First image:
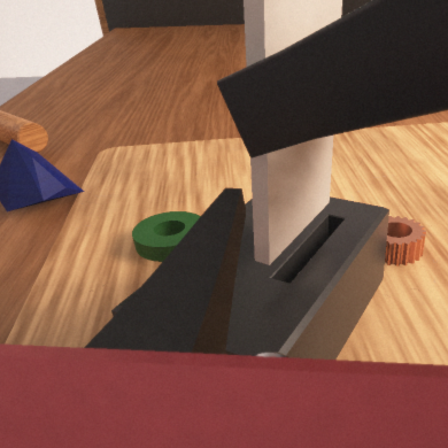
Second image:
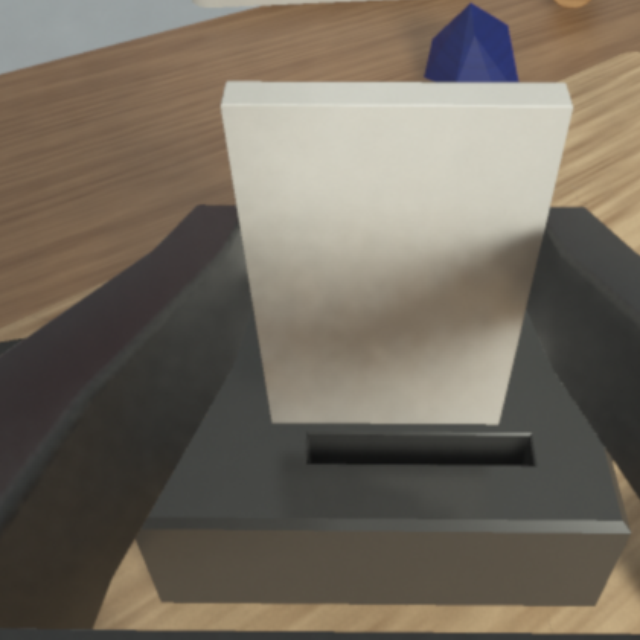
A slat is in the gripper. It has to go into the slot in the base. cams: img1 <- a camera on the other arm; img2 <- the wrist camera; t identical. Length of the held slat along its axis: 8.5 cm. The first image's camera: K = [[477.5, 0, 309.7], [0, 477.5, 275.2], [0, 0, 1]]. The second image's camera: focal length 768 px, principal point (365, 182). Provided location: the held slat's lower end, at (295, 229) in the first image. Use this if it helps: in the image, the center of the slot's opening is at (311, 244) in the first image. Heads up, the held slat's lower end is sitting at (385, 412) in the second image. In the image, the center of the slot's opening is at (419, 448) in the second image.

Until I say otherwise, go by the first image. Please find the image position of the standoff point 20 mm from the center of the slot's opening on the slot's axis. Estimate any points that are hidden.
(310, 197)
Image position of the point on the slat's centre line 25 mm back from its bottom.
(296, 163)
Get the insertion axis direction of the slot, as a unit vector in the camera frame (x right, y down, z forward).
[0.01, 0.82, 0.58]
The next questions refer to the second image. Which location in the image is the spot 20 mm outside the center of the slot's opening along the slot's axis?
(424, 395)
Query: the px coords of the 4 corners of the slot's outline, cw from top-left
(308, 432), (529, 434), (535, 464), (306, 462)
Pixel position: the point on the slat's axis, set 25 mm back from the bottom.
(387, 344)
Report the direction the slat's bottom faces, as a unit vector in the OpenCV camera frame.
[0.00, 0.73, 0.69]
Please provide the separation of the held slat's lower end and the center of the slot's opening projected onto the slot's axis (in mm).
10.5 mm
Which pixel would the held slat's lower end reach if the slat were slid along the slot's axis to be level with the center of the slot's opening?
(384, 438)
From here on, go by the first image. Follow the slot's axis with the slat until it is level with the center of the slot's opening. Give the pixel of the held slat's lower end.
(296, 253)
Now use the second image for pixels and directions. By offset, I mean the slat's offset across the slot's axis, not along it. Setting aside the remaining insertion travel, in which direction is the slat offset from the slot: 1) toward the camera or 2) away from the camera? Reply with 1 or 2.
2
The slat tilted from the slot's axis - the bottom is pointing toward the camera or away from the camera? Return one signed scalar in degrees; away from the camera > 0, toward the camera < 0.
3
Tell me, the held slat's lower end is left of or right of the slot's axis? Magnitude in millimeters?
left, 8.0 mm
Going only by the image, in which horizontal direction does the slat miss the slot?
Leftward
